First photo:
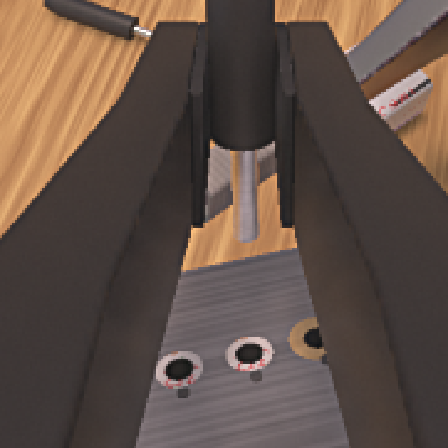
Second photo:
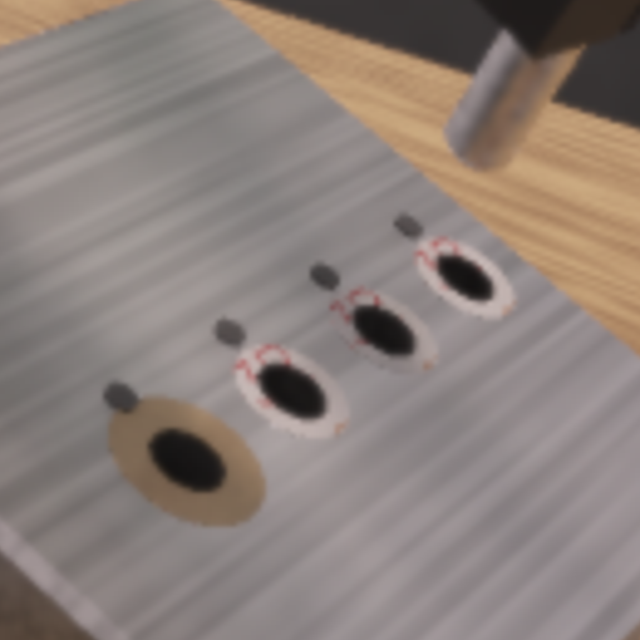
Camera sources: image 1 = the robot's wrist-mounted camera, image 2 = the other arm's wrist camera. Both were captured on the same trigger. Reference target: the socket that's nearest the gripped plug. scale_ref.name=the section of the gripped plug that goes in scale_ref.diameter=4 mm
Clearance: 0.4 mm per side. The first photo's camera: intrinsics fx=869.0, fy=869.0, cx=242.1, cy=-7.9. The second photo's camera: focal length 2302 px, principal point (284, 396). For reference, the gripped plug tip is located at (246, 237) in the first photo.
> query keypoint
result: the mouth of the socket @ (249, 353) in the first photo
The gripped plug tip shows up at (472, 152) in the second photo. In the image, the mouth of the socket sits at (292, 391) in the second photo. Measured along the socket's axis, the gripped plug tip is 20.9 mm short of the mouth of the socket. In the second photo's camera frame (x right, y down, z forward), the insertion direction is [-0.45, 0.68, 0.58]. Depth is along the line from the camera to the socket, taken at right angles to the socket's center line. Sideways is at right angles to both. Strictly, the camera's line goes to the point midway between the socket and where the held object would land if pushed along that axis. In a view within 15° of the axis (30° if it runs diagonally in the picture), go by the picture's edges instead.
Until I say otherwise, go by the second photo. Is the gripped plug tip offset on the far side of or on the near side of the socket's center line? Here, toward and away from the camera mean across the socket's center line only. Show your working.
The second photo: tip at (472, 152), socket at (292, 391)
The first photo: tip at (246, 237), socket at (249, 353)
Let g be the gap along the axis, d the offset away from the second photo's camera, and s the offset to the right in the second photo
s ≈ 1.0 mm
In the second photo it looks 15.8 mm out along the axis: 0.82 g + 0.57 d = 15.8
In the first photo it looks 1.8 mm across the axis (right is positive): -0.94 d - 0.34 s = 1.8
Solving: g = 20.9 mm, d = -2.3 mm
Answer: Near side
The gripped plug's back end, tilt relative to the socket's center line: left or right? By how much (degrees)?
Left, 2 deg
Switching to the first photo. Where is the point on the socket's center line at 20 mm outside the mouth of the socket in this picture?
(236, 250)
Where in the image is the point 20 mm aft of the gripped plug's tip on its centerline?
(243, 122)
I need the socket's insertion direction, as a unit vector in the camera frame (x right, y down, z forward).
[0.10, 0.93, 0.35]
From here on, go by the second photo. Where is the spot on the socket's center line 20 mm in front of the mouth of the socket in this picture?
(459, 138)
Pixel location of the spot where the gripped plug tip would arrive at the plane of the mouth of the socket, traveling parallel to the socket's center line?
(294, 419)
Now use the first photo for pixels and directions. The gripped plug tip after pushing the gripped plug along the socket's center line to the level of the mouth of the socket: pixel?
(259, 344)
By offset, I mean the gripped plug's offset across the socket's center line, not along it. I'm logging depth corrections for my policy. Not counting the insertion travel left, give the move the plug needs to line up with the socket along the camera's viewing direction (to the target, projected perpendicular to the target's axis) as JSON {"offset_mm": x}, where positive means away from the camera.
{"offset_mm": -1.7}
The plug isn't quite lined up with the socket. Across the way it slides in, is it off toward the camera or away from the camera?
away
